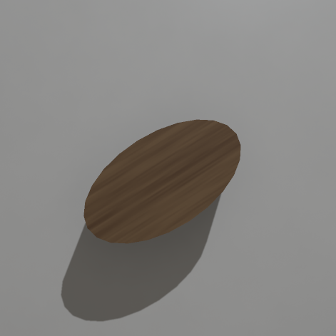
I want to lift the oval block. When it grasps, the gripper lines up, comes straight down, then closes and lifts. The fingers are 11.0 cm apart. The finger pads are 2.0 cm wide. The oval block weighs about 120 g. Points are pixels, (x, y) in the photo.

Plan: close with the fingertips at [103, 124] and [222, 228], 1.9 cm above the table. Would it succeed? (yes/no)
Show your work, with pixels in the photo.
Way in: clear.
The fingers overlap it by 1.5 cm from their tips.
Width at the pads: 6.6 cm
Once gripped, the pads press on it about 5° from head-on.
Weight: about 120 g
Center of mass: [162, 182], 0.3 cm horizontally from the middle of where it's gripped
The pads can hold that.
Answer: yes
